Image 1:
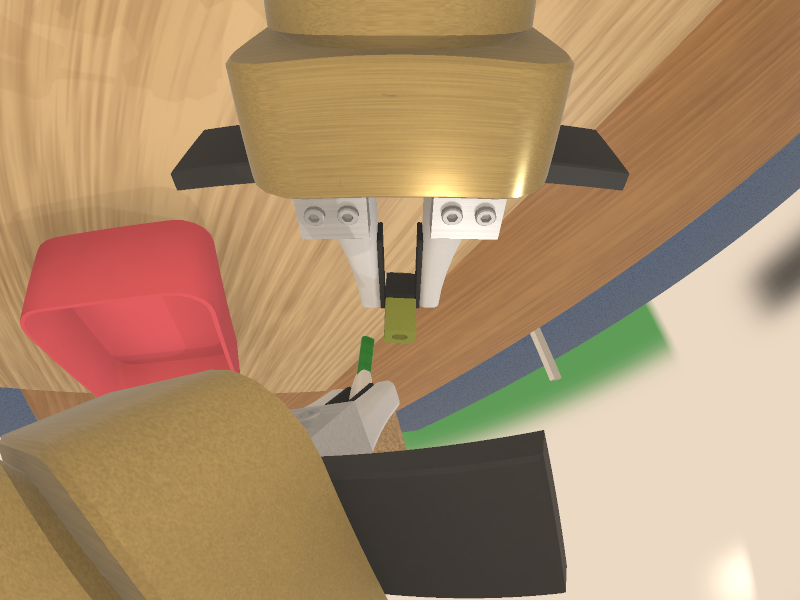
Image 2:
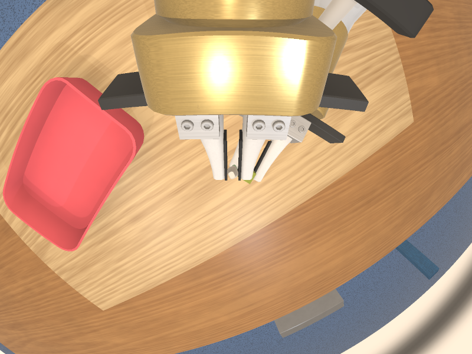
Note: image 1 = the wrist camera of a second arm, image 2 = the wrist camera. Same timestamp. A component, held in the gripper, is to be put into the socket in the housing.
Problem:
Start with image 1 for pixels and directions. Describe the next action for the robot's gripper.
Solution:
Tilt the component's back end 3.4 degrees right, pivoting on its leading end. Roll it 33.2 degrees counterclockwise, as seen from its back end. Shift the component 10.0 mm right. Then slide it straight in.
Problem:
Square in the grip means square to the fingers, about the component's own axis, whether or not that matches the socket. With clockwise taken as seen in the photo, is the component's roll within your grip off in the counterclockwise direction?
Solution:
Yes
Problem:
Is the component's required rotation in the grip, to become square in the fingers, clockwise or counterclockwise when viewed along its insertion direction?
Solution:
Clockwise
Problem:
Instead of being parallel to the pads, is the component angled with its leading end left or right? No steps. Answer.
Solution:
Right
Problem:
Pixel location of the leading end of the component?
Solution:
(368, 338)
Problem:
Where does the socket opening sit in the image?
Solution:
(399, 337)
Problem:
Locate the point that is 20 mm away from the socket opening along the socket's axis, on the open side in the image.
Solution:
(399, 396)
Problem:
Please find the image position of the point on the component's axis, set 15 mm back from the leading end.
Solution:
(362, 382)
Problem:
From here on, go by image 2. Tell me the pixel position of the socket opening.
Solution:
(247, 175)
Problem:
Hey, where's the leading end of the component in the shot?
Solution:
(234, 167)
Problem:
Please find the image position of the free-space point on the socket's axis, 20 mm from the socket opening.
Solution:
(249, 181)
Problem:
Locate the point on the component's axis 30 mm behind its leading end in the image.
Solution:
(232, 174)
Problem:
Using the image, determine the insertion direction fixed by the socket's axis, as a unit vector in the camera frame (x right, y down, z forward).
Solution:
[-0.01, -0.19, 0.98]
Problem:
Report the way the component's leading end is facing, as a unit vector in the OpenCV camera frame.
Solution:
[0.04, -0.15, 0.99]
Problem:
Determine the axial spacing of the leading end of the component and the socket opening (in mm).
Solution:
1.2 mm
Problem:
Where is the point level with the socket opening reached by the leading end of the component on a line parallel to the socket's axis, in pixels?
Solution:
(234, 167)
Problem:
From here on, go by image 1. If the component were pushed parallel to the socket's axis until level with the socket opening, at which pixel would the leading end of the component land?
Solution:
(368, 335)
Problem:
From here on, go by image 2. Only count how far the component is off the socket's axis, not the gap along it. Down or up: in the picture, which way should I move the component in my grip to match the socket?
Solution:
down
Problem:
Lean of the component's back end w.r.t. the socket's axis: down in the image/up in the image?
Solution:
Up
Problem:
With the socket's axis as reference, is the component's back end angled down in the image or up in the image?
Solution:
Up
